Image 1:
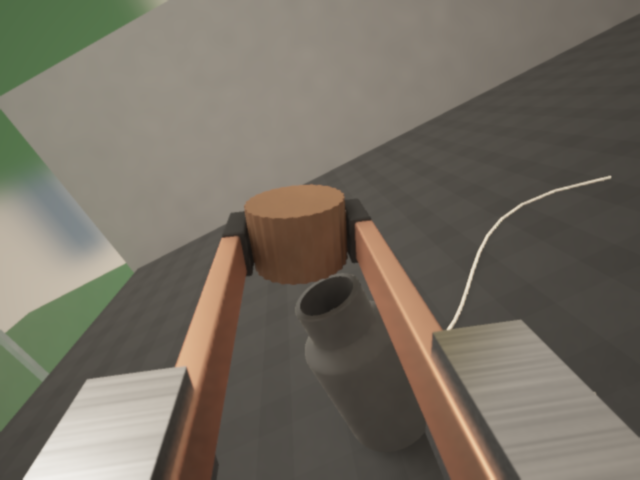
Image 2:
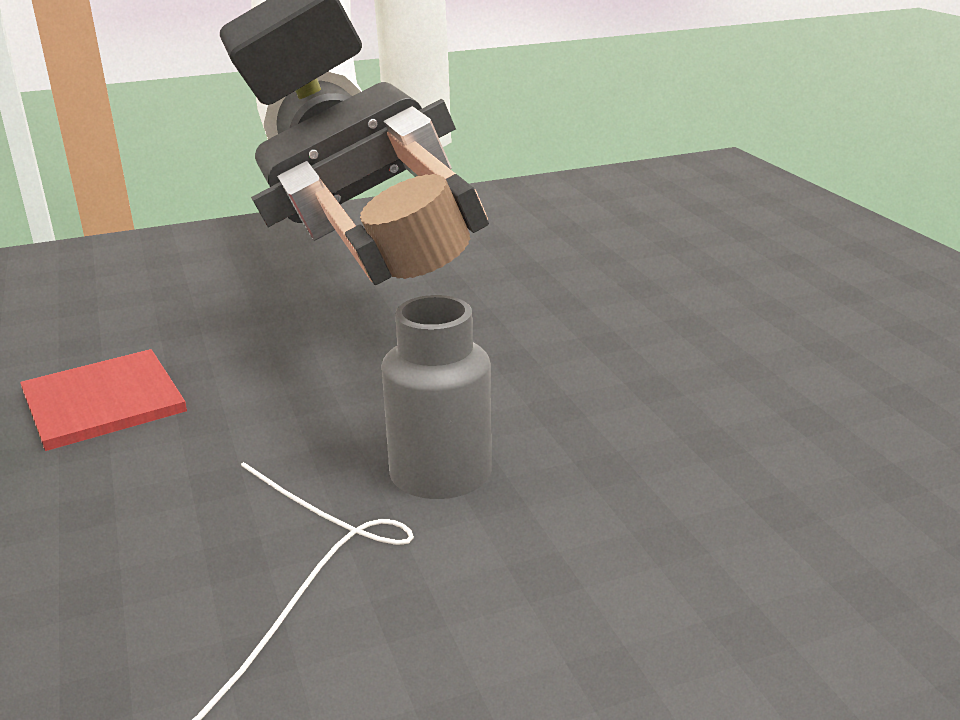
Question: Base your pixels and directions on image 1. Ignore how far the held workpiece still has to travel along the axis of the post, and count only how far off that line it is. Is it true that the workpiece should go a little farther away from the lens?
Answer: Yes
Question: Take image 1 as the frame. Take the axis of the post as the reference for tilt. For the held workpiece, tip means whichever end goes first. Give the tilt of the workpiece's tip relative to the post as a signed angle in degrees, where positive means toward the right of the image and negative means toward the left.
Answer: -20°
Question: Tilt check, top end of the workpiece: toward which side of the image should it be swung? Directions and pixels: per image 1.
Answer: Left
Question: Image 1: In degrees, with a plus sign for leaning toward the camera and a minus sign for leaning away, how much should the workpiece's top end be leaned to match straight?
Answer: -6°
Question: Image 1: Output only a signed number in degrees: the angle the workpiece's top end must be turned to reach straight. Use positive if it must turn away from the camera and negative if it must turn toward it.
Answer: 6
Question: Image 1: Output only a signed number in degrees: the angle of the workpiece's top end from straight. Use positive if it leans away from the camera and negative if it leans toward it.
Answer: -6
